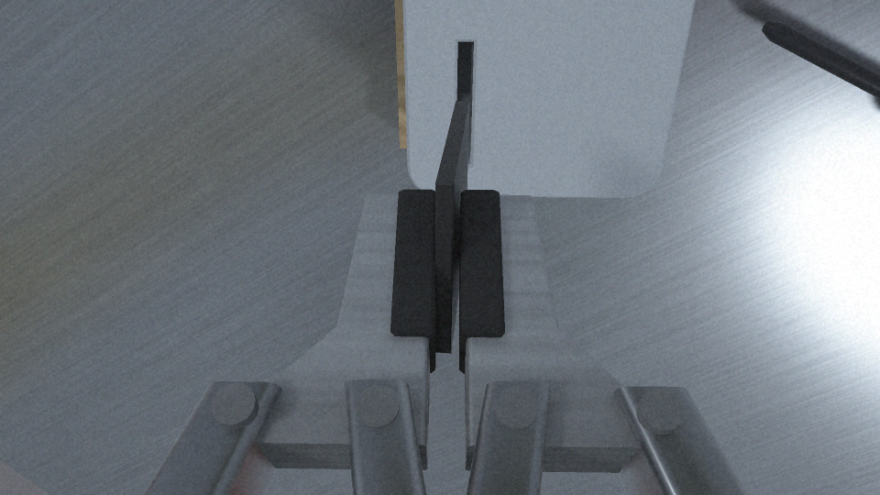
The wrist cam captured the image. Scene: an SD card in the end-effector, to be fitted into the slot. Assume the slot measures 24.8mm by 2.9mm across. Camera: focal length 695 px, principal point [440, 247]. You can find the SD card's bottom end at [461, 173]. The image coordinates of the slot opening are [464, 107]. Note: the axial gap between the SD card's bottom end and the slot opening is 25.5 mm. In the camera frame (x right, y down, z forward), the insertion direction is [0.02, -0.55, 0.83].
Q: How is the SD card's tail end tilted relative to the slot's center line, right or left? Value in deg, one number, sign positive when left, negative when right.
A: 4
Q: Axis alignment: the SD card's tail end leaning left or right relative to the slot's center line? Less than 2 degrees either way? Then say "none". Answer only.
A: left
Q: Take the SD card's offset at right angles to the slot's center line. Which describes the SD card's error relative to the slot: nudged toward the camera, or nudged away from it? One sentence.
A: It's nudged away from the camera.
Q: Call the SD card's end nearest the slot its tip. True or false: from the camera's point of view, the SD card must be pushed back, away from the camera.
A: False
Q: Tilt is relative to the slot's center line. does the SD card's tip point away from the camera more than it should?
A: yes
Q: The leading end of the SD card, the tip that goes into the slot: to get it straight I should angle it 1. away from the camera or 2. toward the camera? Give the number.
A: 2
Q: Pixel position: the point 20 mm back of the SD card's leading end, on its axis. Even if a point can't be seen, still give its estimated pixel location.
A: [451, 229]
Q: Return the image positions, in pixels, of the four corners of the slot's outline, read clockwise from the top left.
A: [457, 42], [474, 42], [470, 165], [456, 165]
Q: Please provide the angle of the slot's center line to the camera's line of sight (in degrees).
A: 22
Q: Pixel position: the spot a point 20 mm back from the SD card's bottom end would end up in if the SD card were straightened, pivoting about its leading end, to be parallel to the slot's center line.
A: [462, 240]
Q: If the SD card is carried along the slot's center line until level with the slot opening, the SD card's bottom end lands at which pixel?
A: [459, 111]
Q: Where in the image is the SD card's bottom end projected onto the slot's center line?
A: [466, 168]
